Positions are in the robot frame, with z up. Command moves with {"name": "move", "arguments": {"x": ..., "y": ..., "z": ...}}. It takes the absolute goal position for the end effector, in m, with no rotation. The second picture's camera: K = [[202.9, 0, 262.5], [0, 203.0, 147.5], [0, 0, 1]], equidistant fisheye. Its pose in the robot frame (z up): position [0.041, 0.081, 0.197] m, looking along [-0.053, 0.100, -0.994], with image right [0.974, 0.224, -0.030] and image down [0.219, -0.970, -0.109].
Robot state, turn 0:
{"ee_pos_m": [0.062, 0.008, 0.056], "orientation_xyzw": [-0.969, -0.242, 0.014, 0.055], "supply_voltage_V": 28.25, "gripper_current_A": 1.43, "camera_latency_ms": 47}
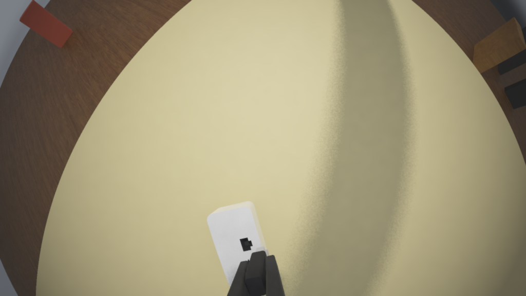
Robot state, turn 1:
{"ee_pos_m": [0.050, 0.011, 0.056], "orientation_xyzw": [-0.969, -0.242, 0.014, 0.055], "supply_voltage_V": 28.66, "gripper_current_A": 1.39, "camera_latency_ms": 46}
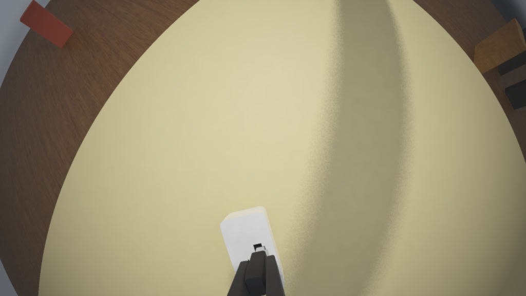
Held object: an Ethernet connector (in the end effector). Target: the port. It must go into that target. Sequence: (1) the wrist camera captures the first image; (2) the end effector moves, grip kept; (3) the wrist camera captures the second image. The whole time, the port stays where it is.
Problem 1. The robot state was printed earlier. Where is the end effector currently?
[0.050, 0.011, 0.056]
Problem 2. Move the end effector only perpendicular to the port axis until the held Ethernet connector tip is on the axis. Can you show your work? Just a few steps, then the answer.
Now at [0.050, 0.011, 0.056]
Move by [-0.003, 0.001, 0.000]
x: 0.050 - 0.003 = 0.047
y: 0.011 + 0.001 = 0.012
z: 0.056 + 0.000 = 0.056
So: {"name": "move", "arguments": {"x": 0.047, "y": 0.012, "z": 0.056}}
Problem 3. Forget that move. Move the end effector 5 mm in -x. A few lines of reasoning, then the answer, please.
Now at [0.050, 0.011, 0.056]
Move by [-0.005, 0.000, 0.000]
x: 0.050 - 0.005 = 0.045
y: 0.011 + 0.000 = 0.011
z: 0.056 + 0.000 = 0.056
So: {"name": "move", "arguments": {"x": 0.045, "y": 0.011, "z": 0.056}}
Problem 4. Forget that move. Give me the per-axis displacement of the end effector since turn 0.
[-0.012, 0.003, 0.000]
